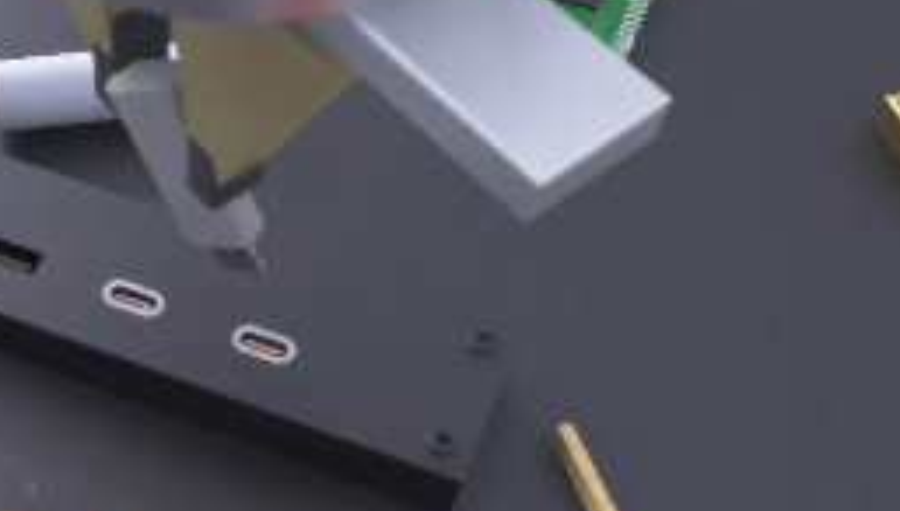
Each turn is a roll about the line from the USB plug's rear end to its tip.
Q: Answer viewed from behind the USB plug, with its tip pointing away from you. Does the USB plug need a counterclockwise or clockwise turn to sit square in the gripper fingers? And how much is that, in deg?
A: 26° clockwise
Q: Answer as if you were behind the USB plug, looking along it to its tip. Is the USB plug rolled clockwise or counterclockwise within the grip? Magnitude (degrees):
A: 26° counterclockwise
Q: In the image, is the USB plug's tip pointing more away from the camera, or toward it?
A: away
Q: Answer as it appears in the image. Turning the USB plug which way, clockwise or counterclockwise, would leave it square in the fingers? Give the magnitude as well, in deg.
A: 26° clockwise
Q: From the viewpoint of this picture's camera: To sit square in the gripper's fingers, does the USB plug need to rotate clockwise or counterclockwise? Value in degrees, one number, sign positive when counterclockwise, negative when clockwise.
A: -26
